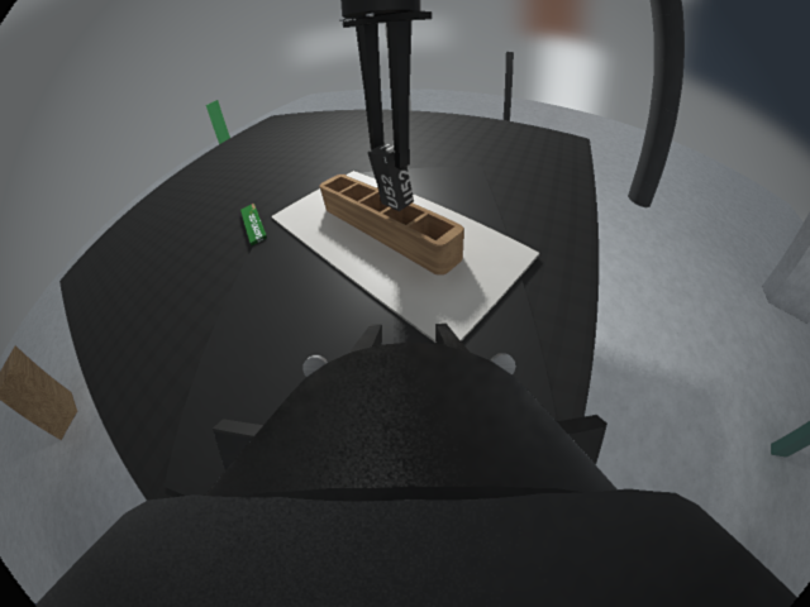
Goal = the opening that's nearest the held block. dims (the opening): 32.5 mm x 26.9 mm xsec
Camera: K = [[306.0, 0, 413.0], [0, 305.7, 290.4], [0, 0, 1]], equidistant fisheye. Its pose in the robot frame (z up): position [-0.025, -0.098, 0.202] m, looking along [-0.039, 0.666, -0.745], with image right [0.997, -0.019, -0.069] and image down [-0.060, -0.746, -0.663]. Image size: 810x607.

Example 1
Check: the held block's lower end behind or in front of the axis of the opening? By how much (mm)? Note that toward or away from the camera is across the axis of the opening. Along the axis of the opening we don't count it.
Unclear from this view: somewhere between 3.0 mm in front and 7.0 mm behind. I'd look again from closer, or from another side.

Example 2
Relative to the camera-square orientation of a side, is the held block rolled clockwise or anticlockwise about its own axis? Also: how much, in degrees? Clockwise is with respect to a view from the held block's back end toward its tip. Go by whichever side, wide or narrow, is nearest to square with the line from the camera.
anticlockwise, 33.7°

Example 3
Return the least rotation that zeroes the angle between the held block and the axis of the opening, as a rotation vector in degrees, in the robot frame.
[-1, 6, 0]

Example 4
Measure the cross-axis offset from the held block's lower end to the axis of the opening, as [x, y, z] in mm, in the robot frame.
[4.3, -2.4, 0.0]

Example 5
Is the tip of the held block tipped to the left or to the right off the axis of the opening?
right

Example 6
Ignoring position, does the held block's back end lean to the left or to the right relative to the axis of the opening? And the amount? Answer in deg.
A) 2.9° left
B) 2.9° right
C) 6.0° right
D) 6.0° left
D

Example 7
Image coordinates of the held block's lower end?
(398, 203)

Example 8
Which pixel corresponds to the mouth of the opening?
(403, 212)

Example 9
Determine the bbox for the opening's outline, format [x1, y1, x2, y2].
[382, 201, 425, 225]

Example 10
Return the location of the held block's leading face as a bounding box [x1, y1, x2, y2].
[383, 195, 413, 211]

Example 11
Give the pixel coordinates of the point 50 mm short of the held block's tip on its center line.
(386, 156)

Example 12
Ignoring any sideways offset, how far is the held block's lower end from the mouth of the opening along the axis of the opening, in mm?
9.8 mm

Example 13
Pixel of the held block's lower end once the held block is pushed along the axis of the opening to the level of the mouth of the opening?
(399, 211)

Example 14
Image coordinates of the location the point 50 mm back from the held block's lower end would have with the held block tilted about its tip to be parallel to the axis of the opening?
(392, 155)
